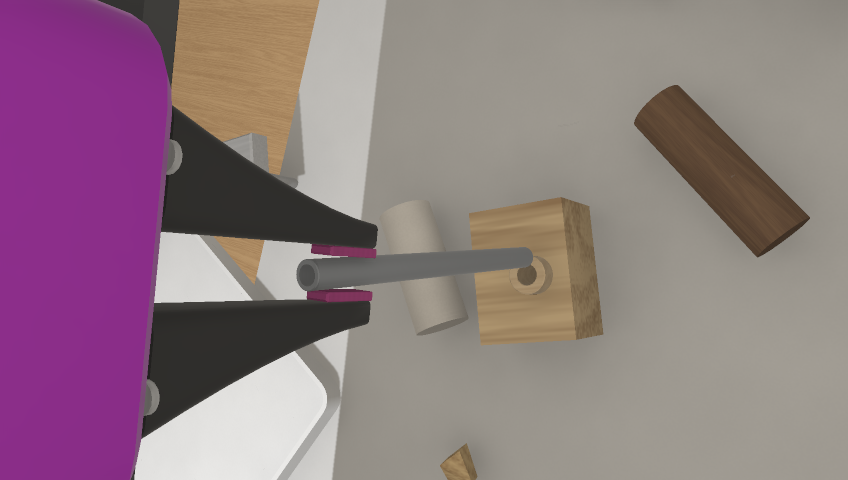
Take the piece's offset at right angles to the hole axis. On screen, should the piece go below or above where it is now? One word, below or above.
below
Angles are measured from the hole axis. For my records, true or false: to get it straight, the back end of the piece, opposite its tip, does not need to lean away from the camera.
True
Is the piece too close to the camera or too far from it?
Too close
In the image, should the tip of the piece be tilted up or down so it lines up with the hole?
down
